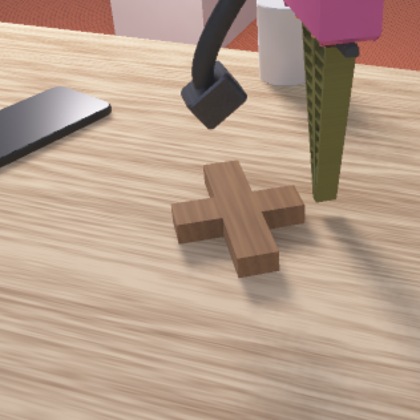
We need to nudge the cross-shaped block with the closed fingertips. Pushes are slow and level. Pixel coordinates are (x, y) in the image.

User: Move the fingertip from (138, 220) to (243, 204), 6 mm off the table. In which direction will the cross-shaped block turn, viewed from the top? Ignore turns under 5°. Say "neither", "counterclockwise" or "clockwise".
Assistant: clockwise
